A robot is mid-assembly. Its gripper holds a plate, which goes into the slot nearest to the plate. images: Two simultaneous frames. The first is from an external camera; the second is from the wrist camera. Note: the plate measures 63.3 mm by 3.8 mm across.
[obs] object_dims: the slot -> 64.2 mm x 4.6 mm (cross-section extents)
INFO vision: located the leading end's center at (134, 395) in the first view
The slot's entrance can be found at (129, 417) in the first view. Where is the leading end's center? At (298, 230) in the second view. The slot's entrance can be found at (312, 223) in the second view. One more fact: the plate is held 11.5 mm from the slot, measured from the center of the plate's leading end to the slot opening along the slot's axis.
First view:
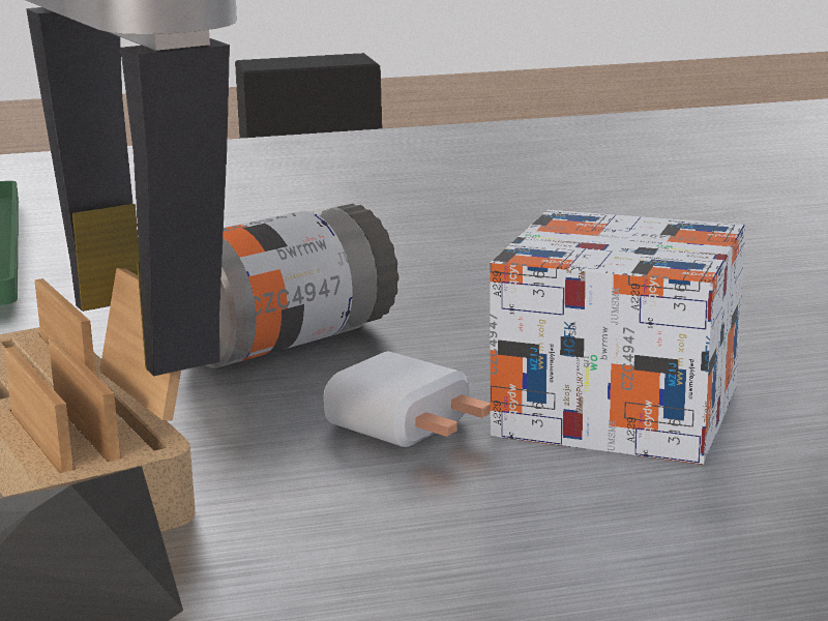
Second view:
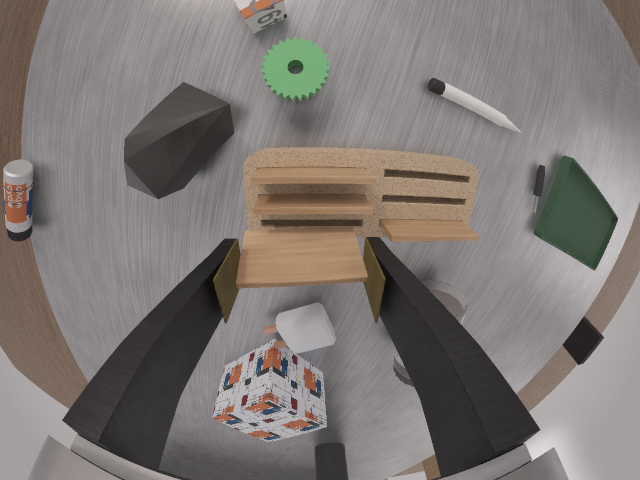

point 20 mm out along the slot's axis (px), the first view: (125, 365)
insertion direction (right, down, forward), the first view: [0.02, 0.95, 0.33]
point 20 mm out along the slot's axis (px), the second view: (313, 236)
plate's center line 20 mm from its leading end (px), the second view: (300, 254)
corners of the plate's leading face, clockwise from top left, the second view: (244, 230), (352, 225), (351, 230), (245, 235)
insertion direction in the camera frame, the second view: [-0.03, -0.43, 0.90]
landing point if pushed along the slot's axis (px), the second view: (299, 223)
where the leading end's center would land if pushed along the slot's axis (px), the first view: (136, 424)

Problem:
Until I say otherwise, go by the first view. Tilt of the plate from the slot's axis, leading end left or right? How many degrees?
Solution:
left, 14 degrees

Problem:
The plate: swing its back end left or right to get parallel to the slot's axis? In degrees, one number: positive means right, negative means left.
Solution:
-14

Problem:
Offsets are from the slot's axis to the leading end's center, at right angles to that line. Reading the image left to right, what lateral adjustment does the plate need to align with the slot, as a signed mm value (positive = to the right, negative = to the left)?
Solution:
-2 mm

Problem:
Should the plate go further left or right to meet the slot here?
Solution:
left

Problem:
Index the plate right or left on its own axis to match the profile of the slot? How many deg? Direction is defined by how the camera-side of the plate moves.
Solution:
left, 1 degree

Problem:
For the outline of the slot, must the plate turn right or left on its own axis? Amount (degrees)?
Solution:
left, 1 degree

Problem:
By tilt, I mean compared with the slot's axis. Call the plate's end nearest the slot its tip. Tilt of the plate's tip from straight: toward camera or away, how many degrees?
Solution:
Toward, 8°

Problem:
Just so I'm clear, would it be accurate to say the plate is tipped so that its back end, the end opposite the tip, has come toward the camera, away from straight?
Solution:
No

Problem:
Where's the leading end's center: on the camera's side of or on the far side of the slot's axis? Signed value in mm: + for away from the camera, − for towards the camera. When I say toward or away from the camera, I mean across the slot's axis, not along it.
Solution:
-8

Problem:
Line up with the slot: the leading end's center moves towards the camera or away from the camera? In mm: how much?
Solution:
away, 8 mm

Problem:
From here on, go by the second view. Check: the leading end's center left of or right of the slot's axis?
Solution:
left
